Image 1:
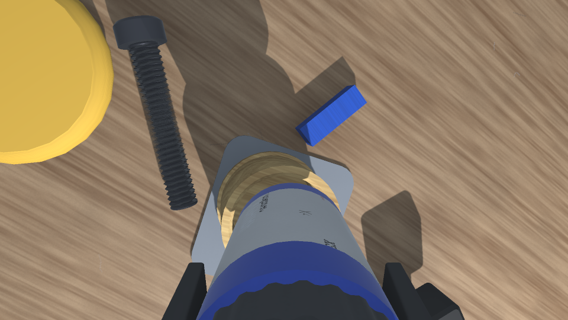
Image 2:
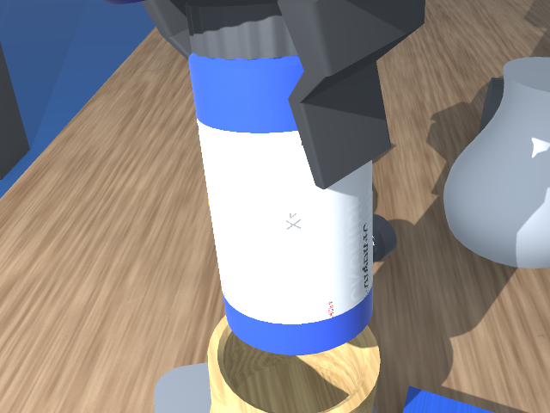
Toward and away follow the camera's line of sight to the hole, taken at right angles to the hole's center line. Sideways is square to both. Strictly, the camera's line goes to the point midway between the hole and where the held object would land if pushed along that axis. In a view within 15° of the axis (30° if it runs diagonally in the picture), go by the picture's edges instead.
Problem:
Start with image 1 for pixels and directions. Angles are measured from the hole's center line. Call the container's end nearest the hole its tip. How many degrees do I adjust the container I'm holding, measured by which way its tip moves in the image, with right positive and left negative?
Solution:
-9.2°
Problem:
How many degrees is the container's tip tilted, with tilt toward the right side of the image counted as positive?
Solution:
9.2°
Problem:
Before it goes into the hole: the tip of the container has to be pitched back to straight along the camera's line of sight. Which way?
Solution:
Toward the lens
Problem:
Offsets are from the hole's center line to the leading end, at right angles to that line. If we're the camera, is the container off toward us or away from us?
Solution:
toward us
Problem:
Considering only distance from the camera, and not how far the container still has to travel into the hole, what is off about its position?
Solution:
It is too close to the camera
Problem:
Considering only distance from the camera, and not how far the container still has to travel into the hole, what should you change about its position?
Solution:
Move it farther from the camera
